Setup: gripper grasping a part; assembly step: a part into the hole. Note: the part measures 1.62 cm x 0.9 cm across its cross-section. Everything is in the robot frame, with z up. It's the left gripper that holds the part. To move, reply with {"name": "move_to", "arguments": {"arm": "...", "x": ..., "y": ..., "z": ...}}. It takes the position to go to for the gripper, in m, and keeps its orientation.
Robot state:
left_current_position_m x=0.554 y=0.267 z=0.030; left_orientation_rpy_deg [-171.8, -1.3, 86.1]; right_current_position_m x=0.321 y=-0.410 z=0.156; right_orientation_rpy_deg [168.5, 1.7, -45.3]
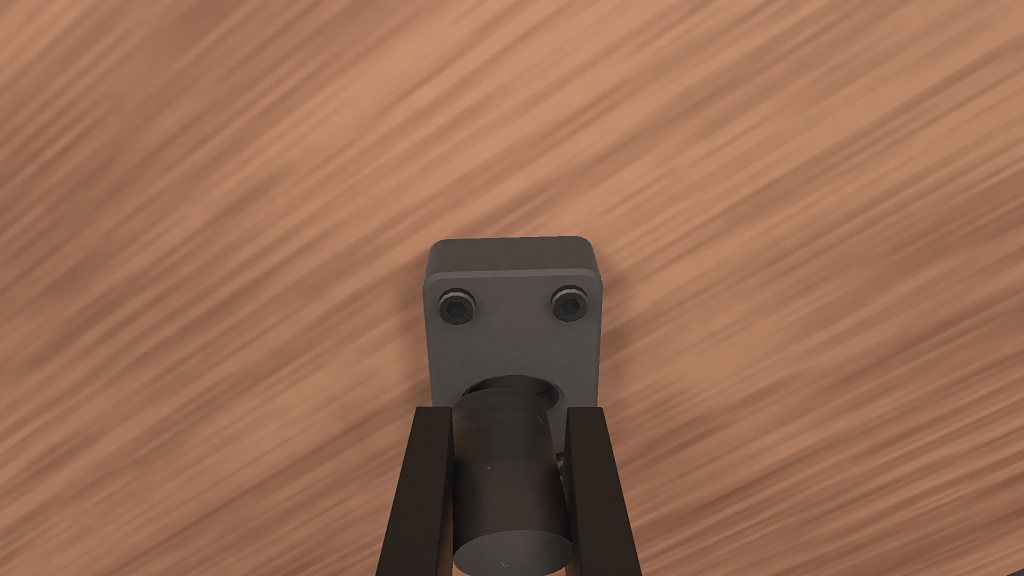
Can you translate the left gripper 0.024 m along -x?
{"name": "move_to", "arguments": {"arm": "left", "x": 0.530, "y": 0.267, "z": 0.030}}

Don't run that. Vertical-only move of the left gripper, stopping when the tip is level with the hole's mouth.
{"name": "move_to", "arguments": {"arm": "left", "x": 0.554, "y": 0.267, "z": 0.028}}
